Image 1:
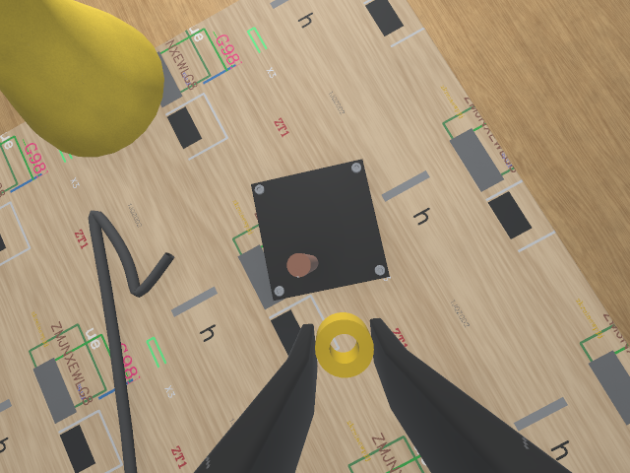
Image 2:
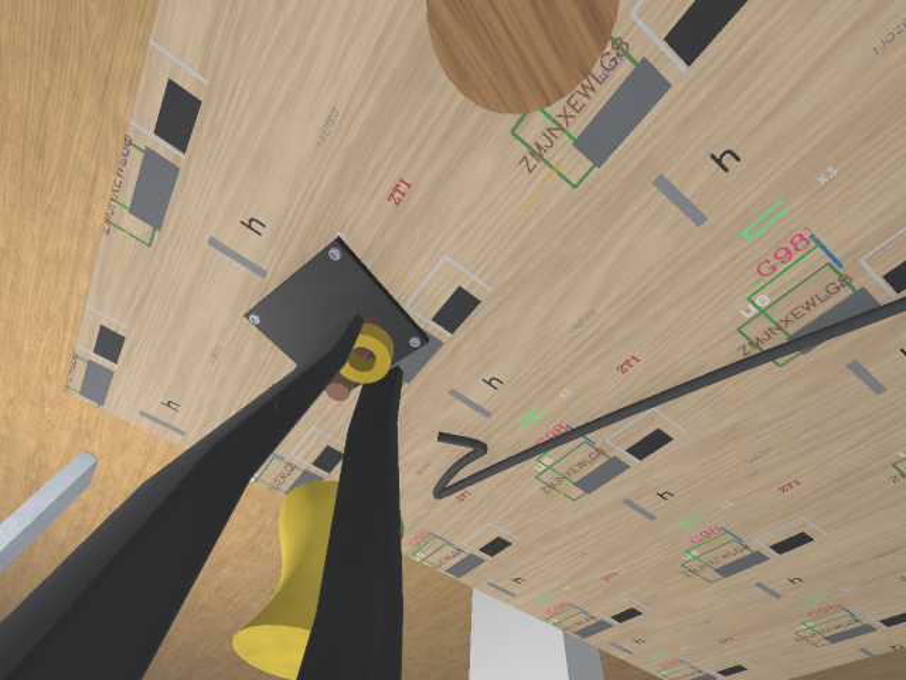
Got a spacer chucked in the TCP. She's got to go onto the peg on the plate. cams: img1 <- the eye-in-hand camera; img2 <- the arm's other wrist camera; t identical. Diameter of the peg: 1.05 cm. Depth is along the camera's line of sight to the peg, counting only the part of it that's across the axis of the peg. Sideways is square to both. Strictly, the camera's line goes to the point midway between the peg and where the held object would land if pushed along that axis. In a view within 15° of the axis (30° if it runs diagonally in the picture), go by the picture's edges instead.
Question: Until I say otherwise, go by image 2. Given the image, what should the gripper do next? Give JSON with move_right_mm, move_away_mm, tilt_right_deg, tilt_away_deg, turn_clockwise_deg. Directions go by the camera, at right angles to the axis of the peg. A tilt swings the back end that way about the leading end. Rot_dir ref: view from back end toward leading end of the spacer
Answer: {"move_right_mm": -2.6, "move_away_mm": 34.8, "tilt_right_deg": -2, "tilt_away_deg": 5, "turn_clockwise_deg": 0}
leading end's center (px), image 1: (342, 338)
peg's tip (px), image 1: (298, 265)
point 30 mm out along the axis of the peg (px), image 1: (287, 266)
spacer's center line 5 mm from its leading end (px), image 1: (343, 343)
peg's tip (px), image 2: (337, 392)
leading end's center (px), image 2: (366, 347)
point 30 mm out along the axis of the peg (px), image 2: (313, 440)
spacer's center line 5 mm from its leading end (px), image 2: (364, 353)
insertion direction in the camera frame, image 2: [0.08, -0.53, 0.85]
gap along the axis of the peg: 6.3 mm
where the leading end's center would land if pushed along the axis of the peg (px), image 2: (370, 338)
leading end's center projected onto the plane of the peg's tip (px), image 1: (342, 334)

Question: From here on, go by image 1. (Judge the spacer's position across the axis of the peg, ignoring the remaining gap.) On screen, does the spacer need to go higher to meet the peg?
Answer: Yes

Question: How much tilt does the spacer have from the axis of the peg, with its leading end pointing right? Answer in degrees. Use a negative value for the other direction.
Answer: -1
